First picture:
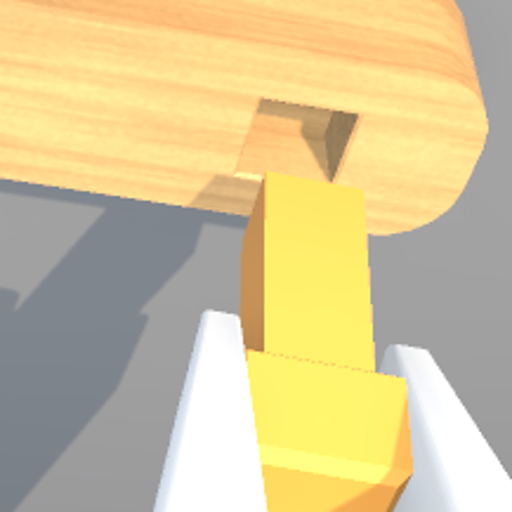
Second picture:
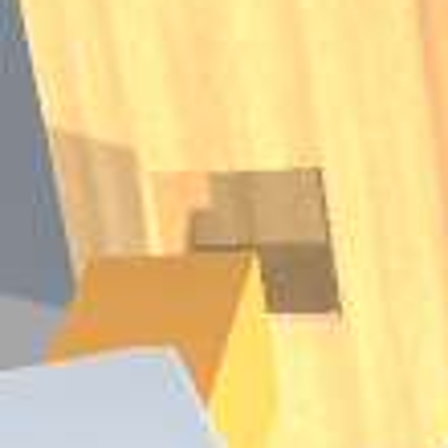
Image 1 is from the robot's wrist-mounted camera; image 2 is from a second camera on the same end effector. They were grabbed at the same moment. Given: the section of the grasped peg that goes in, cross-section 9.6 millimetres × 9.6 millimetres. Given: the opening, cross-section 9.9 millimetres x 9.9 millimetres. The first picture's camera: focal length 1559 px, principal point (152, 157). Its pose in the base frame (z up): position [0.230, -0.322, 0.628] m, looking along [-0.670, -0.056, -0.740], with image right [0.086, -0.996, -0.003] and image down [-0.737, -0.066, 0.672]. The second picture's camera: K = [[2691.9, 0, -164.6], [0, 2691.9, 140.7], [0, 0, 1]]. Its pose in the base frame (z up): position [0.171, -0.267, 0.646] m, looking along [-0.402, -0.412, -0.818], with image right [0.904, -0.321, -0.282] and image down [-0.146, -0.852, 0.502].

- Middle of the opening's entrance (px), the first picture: (297, 146)
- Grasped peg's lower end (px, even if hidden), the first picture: (301, 211)
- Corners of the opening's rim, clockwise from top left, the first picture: (261, 101), (359, 117), (330, 188), (236, 174)
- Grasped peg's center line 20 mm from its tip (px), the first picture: (304, 366)
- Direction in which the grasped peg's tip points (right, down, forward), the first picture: [0.06, -0.65, 0.76]
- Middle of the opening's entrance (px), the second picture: (242, 247)
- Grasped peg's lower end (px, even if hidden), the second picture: (186, 322)
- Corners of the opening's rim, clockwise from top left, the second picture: (147, 178), (315, 172), (336, 315), (172, 319)
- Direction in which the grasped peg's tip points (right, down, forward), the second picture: [0.28, -0.45, 0.85]
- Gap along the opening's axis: 7.1 mm
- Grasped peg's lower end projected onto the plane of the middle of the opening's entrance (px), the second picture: (207, 256)
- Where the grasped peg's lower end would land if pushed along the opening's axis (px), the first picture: (296, 162)
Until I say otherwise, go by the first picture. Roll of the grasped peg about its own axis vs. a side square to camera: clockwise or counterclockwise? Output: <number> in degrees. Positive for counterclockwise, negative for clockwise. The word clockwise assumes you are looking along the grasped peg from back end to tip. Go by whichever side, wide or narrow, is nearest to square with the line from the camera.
-16
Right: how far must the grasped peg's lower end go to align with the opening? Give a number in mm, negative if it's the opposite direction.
0.2
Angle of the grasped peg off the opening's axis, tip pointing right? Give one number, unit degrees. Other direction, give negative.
3
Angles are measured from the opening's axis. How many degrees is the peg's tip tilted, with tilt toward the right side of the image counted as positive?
3°
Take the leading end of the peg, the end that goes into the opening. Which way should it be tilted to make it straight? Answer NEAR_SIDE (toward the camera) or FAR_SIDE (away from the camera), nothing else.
NEAR_SIDE
